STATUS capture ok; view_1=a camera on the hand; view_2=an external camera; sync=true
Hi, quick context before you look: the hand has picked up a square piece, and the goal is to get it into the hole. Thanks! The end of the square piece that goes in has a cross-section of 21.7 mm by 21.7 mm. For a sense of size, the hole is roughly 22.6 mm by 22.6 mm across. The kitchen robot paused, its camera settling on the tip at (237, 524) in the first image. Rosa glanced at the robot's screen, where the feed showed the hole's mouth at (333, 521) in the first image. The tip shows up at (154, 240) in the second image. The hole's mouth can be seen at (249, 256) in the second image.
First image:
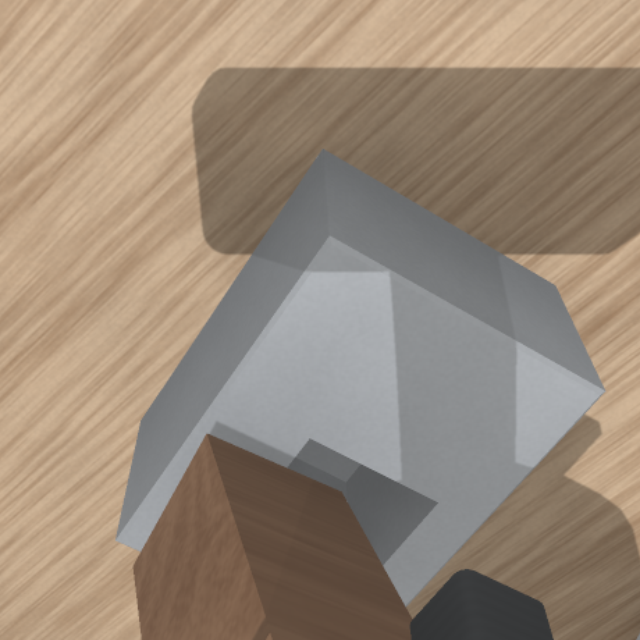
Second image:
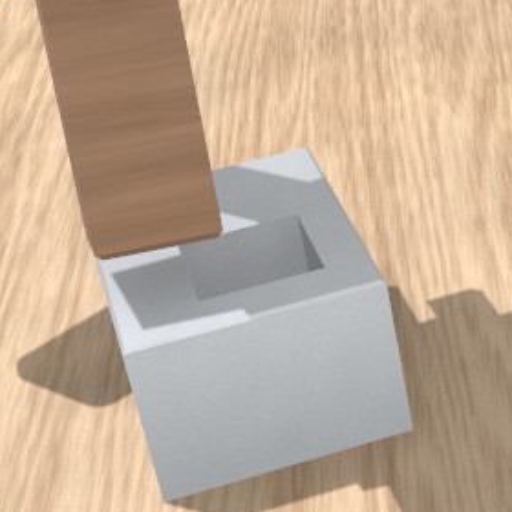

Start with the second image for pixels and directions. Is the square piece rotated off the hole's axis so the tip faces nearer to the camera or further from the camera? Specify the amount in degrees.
Nearer, 17°
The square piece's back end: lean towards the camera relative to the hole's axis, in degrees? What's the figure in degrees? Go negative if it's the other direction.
-17
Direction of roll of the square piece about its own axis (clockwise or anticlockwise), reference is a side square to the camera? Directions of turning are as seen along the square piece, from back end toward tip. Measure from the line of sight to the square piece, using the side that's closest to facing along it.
Anticlockwise
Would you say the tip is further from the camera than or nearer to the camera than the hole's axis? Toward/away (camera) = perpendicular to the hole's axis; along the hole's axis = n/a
Nearer
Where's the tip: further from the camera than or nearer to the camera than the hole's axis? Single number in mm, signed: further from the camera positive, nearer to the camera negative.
-2.3
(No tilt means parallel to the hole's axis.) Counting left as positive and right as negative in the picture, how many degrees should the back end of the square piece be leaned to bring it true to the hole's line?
2°
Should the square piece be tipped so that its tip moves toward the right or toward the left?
Its tip should move toward the right.
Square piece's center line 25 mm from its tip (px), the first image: (270, 626)
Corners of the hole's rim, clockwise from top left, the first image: (309, 438), (438, 502), (354, 597), (230, 540)
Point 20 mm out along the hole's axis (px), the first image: (339, 622)
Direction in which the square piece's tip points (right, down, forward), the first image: [-0.20, -0.28, 0.94]
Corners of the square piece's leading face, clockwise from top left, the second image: (94, 242), (202, 221), (216, 237), (102, 260)
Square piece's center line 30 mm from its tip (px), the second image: (119, 70)
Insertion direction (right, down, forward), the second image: [0.10, 0.85, 0.52]
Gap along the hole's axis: 8.5 mm
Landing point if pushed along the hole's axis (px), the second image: (165, 281)
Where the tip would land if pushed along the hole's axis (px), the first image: (239, 485)
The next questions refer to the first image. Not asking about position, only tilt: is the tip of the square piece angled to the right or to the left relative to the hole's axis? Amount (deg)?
Left, 12°
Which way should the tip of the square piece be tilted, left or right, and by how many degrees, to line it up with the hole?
Right, 12 degrees
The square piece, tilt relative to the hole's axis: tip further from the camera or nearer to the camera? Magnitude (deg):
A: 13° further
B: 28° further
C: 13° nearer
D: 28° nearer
A
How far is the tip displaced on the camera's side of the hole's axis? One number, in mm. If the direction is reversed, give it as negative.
7.0
